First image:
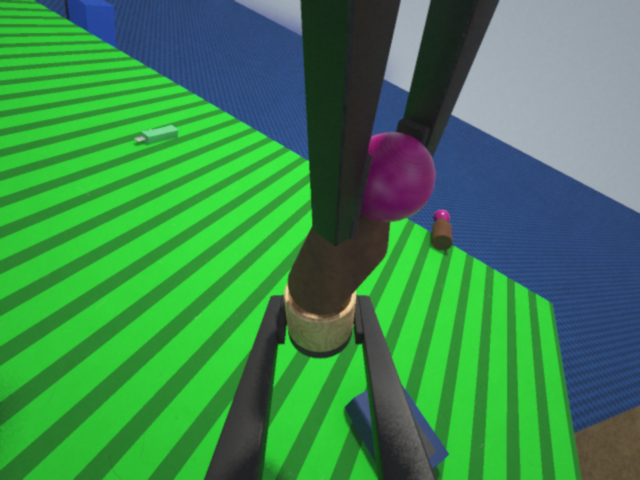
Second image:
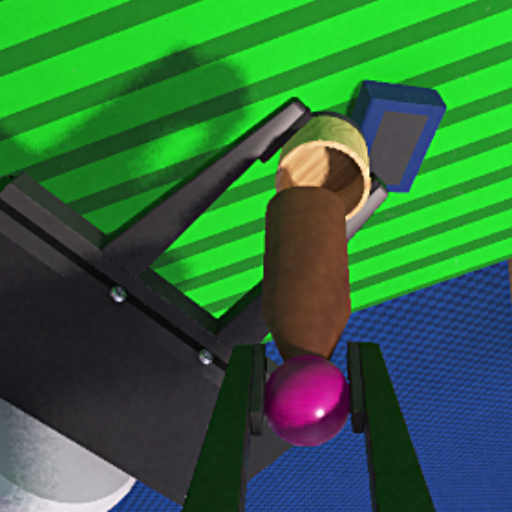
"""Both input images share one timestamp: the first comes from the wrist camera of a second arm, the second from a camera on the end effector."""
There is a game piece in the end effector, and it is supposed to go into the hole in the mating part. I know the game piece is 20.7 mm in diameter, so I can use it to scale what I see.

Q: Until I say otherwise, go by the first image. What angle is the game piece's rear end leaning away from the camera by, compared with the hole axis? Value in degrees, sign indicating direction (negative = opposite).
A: -14
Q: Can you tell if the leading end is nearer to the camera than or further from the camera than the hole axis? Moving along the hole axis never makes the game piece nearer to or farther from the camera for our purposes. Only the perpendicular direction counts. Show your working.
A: The first image: leading end at [317, 285], hole at [320, 291]
The second image: leading end at [305, 210], hole at [322, 185]
Let g be the gap along the axis, d the offset away from the first image's camera, and s the offset to the right in the first image
s ≈ -0.9 mm
In the first image it looks 2.0 mm out along the axis: 0.64 g + 0.77 d = 2.0
In the second image it looks 6.8 mm out along the axis: 0.44 g - 0.66 d + 0.6 s = 6.8
Solving: g = 9.2 mm, d = -5.0 mm
Answer: Nearer
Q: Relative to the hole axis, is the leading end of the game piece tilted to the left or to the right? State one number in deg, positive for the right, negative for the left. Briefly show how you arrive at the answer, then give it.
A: Leading end at [317, 285]
50 mm back along its center line: [385, 183]
If it were straight, that would be at [316, 144]
The difference has a component of 66.6 px to the right
At about 4.46 px/mm, that's 66.6 / 4.46 = 14.9 mm
Its rear end leans asin(14.9 / 50) = 17° that way, so its leading end points to the left
Answer: -17
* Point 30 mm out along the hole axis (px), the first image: [320, 227]
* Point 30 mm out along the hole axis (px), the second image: [318, 243]
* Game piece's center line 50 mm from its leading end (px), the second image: [307, 392]
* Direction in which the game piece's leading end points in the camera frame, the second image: [-0.03, -0.80, 0.61]
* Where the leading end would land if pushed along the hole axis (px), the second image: [307, 194]
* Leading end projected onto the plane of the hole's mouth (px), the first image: [317, 302]
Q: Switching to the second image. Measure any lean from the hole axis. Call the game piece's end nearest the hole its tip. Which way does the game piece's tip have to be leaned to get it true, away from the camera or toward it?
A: Away
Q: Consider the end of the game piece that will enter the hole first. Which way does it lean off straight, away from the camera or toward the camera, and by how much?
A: Toward the camera, 21°
